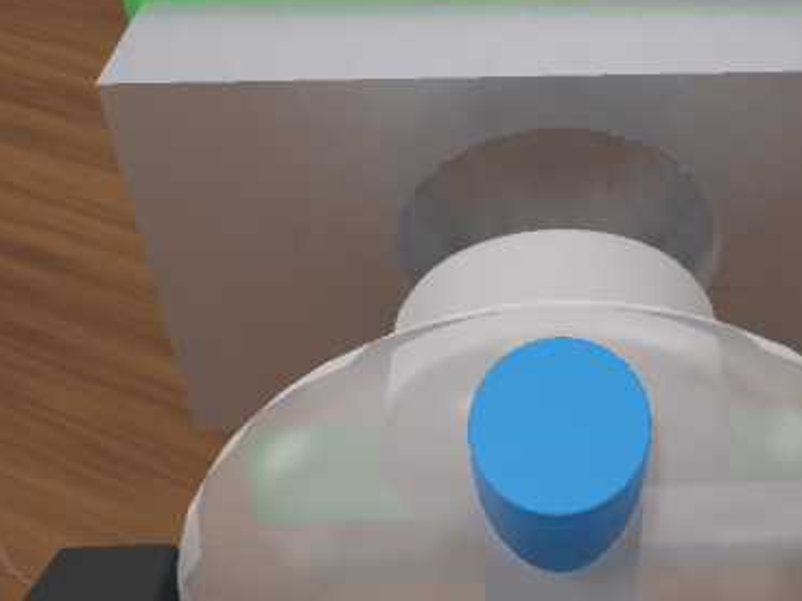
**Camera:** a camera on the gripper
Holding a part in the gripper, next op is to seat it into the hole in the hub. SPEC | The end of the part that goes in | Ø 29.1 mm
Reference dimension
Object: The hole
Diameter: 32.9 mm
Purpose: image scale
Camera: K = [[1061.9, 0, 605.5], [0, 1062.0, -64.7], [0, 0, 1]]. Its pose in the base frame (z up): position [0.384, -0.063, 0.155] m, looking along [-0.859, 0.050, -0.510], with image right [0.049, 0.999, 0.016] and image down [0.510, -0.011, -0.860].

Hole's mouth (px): (558, 252)
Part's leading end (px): (555, 322)
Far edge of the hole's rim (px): (559, 355)
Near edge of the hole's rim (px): (557, 132)
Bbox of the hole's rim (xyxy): [400, 133, 714, 355]
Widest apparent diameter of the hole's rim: 315 px
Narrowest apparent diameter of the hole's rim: 222 px
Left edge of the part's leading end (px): (405, 327)
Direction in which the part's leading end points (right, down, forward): [-0.05, -0.61, 0.79]
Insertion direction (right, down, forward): [-0.05, -0.51, 0.86]
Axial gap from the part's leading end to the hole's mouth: 12.6 mm
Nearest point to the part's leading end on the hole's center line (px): (560, 354)
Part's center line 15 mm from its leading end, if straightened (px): (557, 476)
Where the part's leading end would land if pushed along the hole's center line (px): (554, 221)
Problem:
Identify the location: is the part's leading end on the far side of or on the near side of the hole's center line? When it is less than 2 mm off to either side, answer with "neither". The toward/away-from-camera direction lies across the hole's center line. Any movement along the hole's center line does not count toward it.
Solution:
Near side
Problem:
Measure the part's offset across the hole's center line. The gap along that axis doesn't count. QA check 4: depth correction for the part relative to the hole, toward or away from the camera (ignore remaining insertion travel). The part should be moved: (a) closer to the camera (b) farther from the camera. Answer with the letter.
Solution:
b
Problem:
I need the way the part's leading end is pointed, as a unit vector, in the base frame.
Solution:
[-0.99, -0.01, 0.12]
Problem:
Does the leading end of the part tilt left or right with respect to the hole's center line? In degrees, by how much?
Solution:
Left, 0.4 degrees
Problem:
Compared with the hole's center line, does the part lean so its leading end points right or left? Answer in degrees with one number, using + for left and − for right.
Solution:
0.4
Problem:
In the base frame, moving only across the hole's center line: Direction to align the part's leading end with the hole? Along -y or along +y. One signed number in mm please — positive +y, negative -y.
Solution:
0.3
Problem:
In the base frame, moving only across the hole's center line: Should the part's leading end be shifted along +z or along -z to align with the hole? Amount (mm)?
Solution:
-z, 4.5 mm
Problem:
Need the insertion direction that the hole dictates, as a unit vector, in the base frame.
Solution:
[-1.00, 0.00, 0.00]
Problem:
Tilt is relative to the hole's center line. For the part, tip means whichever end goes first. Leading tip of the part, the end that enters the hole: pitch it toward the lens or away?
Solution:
Away
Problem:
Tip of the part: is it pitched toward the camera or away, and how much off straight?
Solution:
Toward, 7.1°
